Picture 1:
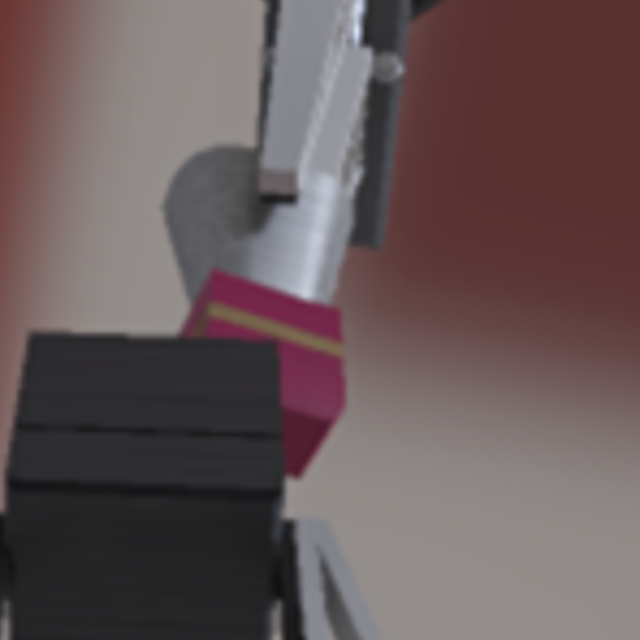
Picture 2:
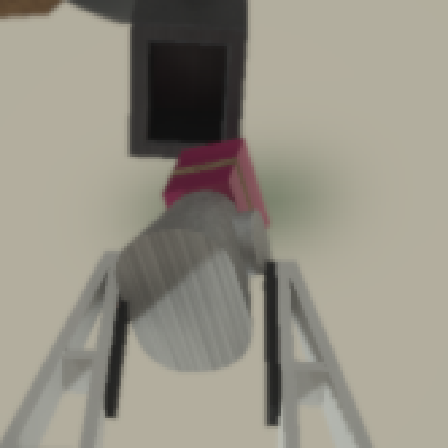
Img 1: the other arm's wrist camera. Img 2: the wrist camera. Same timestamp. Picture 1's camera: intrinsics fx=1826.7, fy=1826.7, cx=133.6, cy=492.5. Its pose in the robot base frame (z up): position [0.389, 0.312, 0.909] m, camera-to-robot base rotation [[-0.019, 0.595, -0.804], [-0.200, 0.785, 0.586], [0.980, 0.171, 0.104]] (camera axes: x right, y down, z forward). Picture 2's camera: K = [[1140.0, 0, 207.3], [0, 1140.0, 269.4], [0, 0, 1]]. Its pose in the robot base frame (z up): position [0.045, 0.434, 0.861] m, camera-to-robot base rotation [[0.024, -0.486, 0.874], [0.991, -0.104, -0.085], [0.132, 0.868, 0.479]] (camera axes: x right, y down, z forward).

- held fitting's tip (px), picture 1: (258, 434)
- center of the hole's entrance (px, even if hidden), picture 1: (151, 415)
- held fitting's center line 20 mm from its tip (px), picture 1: (258, 318)
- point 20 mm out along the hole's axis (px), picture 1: (157, 316)
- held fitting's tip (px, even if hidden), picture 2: (228, 181)
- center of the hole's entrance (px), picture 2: (186, 95)
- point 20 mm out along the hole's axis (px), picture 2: (181, 142)
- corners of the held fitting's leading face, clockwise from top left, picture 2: (190, 150), (243, 139), (265, 211), (213, 221)
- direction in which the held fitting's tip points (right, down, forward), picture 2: [0.17, -0.50, 0.85]
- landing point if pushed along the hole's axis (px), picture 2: (228, 158)
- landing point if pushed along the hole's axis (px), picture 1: (259, 483)
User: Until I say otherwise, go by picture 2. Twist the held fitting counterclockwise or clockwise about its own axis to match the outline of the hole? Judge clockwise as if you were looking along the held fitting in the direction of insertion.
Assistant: clockwise
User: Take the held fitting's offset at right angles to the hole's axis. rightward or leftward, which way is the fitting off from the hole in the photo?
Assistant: rightward
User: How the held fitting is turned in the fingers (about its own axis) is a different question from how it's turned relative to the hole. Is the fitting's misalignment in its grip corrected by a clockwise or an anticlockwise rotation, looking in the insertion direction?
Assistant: Clockwise
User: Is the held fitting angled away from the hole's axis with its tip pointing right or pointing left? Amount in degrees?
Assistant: 9° right
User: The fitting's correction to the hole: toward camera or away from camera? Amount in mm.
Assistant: Toward camera, 12 mm.
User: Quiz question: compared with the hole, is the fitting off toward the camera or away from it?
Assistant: Away from it
